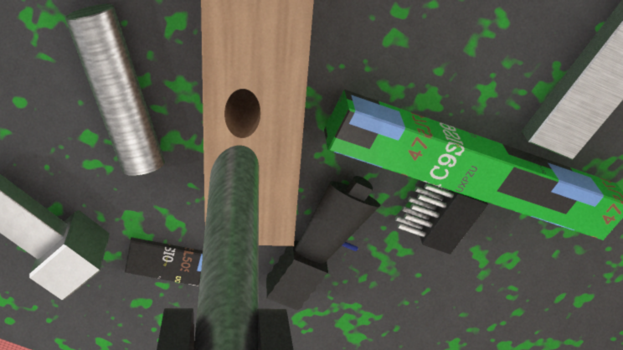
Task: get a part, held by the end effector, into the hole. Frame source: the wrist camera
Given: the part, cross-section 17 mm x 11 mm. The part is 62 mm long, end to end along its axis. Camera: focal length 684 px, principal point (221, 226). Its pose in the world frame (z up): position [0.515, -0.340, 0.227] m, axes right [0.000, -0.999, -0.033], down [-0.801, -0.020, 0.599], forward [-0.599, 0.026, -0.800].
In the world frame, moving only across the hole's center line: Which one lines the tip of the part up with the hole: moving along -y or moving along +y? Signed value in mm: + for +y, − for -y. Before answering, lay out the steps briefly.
Move right ≈ 1.8 mm, along [0.00, -1.00, 0.00]
Move to the far side ≈ 16.4 mm, along [-1.00, 0.00, 0.00]
y: 1.8 × -1.0 + 16.4 × 0.0 = -1.8 mm
Final answer: -1.8
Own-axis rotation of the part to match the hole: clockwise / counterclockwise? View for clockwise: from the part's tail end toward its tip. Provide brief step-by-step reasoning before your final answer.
Across its tip, its midline runs from (211, 168) to (256, 178)
Matched to the hole, that would run from (211, 173) to (257, 174)
So it's rolled about 14° clockwise
Final answer: Counterclockwise
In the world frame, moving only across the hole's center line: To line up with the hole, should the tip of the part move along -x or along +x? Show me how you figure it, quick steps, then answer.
Move right ≈ 1.8 mm, along [0.00, -1.00, 0.00]
Move to the far side ≈ 16.4 mm, along [-1.00, 0.00, 0.00]
x: 1.8 × 0.0 + 16.4 × -1.0 = -16.4 mm
Final answer: -x
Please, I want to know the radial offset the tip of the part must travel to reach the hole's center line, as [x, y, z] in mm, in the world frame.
[-16.4, -1.8, 0.0]
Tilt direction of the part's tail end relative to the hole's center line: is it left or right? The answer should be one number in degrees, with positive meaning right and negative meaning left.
-1
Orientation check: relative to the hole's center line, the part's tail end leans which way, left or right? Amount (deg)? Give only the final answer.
1 degree left
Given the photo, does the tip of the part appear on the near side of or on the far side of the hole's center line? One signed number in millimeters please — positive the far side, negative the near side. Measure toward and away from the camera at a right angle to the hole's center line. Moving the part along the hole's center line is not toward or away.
-16.4
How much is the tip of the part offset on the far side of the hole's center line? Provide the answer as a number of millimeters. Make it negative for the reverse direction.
-16.4
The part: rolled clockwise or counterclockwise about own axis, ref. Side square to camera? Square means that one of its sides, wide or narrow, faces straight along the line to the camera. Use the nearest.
Clockwise
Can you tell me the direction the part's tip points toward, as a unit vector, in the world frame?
[0.08, -0.01, -1.00]
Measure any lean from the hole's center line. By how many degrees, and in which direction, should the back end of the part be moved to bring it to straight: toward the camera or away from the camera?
5°, toward the camera
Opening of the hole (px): (242, 114)
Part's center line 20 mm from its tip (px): (231, 231)
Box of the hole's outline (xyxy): [224, 88, 260, 137]
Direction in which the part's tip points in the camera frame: [0.05, -0.66, 0.75]
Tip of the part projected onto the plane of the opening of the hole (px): (237, 65)
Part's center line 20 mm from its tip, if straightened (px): (232, 225)
